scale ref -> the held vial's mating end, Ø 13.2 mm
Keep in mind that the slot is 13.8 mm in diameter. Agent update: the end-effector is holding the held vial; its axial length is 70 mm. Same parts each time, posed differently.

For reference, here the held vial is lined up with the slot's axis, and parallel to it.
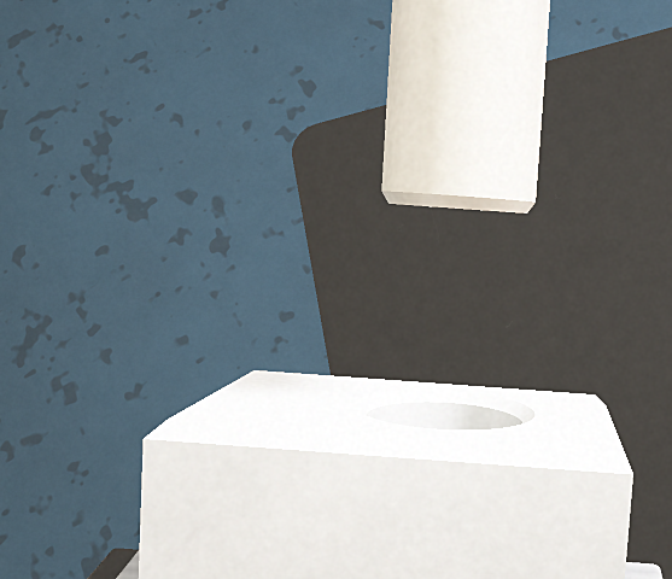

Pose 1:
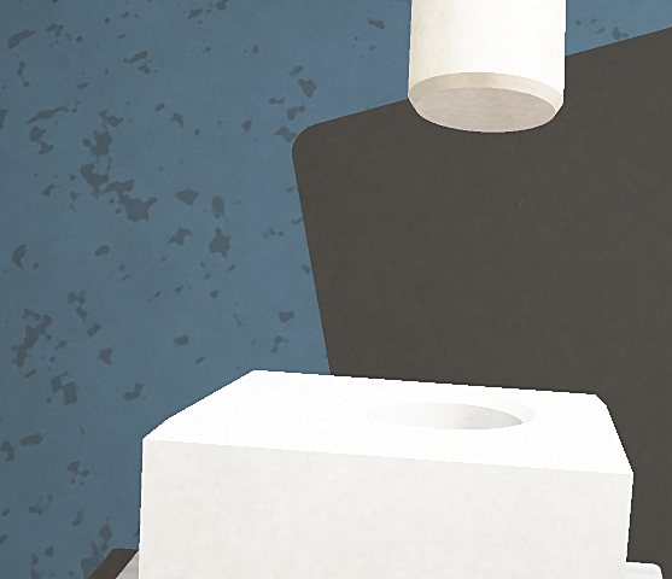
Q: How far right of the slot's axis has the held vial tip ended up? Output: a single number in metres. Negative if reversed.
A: 0.002
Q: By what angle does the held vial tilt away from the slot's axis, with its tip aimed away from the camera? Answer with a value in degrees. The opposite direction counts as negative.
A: -12
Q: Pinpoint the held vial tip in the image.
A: (485, 111)
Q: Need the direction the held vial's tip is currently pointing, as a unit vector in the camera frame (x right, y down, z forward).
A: [-0.03, 0.99, -0.12]

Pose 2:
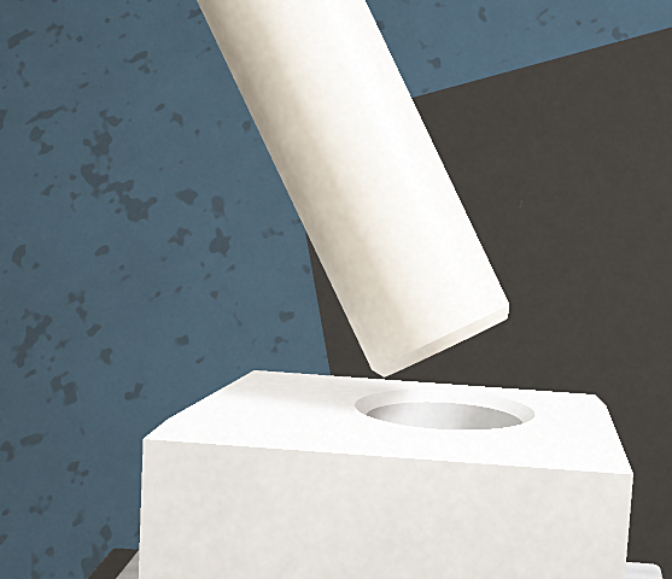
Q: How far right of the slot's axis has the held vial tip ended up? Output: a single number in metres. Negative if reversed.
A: 0.000
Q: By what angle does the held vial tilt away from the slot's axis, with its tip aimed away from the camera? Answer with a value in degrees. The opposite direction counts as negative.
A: -8
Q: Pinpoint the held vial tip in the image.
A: (446, 347)
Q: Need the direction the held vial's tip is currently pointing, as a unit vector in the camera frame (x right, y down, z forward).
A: [0.43, 0.90, 0.00]

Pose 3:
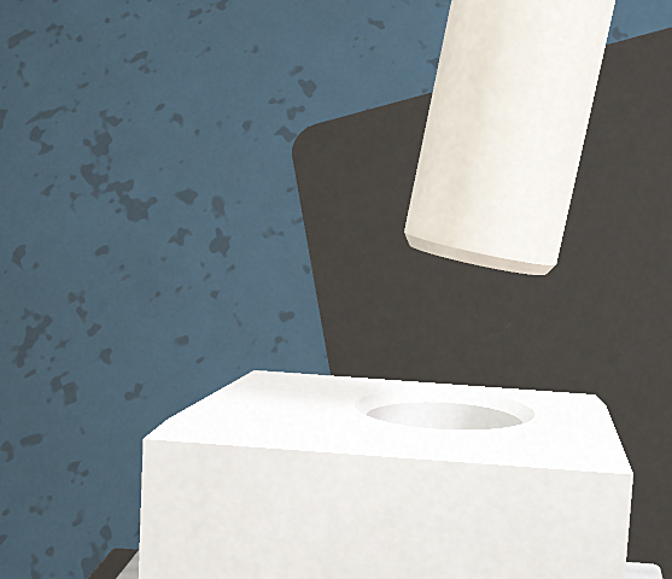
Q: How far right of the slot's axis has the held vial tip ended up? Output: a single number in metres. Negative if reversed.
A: 0.002
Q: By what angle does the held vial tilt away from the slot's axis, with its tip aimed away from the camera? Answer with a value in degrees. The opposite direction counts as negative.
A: 2
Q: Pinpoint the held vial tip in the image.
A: (478, 259)
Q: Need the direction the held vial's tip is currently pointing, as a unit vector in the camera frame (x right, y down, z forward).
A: [-0.21, 0.97, 0.11]

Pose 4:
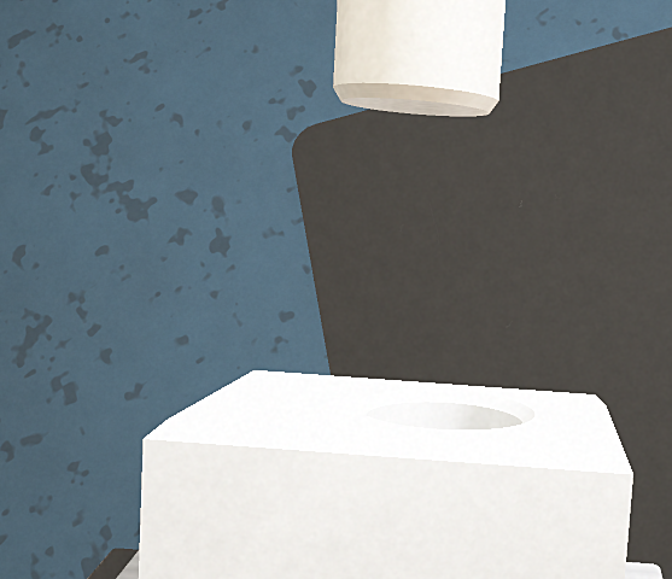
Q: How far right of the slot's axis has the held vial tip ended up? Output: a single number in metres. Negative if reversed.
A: -0.004
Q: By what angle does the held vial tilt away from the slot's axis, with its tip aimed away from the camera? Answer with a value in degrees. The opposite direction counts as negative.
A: 1
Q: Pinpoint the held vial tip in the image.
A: (415, 107)
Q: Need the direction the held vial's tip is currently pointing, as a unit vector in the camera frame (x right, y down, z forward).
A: [-0.07, 0.99, 0.10]

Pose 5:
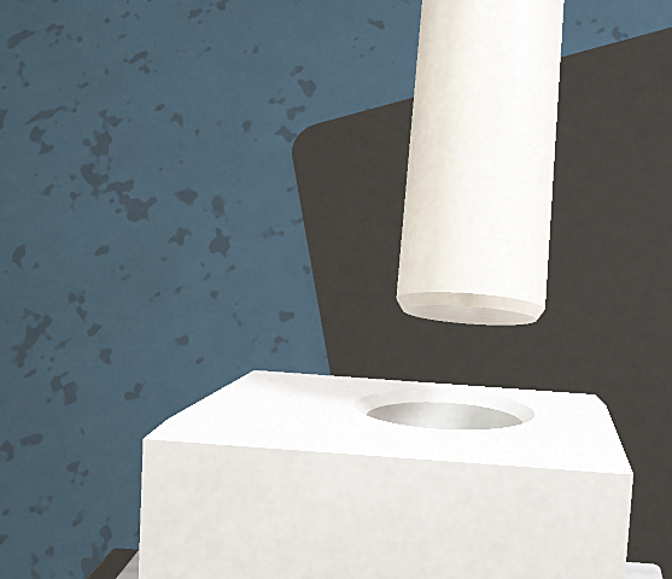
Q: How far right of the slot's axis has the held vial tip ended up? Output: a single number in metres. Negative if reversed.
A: 0.002
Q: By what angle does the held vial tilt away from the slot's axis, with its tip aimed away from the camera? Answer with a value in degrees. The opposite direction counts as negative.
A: -14
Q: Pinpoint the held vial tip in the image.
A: (470, 315)
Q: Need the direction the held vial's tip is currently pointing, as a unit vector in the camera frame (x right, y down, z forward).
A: [-0.07, 0.99, -0.16]

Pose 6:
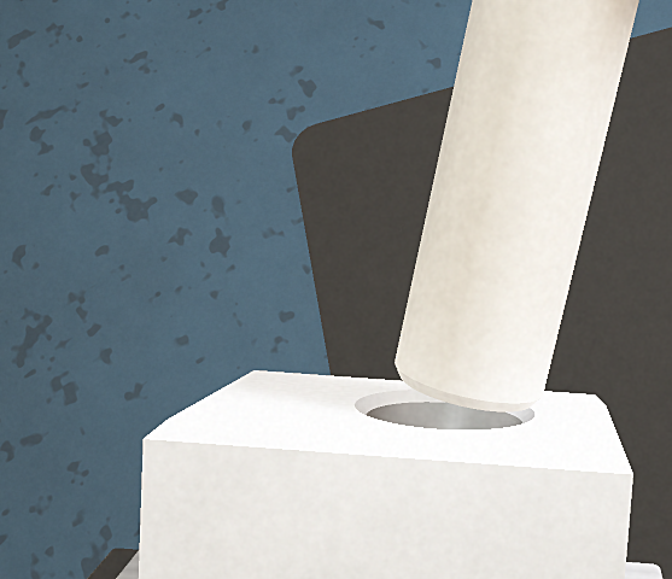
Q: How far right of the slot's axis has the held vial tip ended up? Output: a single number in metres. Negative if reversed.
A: 0.002
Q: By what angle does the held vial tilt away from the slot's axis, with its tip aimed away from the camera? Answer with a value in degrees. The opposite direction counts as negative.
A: 5
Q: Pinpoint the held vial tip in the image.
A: (466, 387)
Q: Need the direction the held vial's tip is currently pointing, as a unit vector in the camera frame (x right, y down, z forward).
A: [-0.23, 0.96, 0.16]

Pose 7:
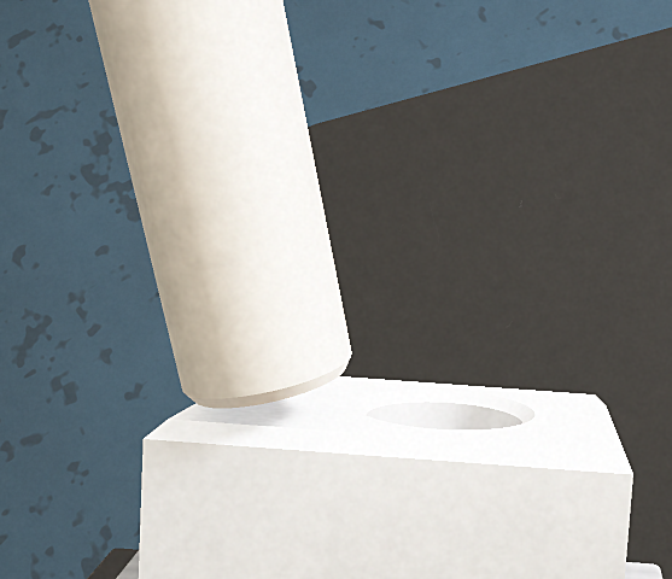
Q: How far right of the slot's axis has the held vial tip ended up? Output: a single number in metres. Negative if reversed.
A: -0.014
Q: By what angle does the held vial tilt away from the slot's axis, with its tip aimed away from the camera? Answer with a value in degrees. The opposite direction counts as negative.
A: 6
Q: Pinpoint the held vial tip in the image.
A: (271, 380)
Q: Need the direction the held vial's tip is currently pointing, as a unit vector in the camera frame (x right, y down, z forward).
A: [0.15, 0.96, 0.22]
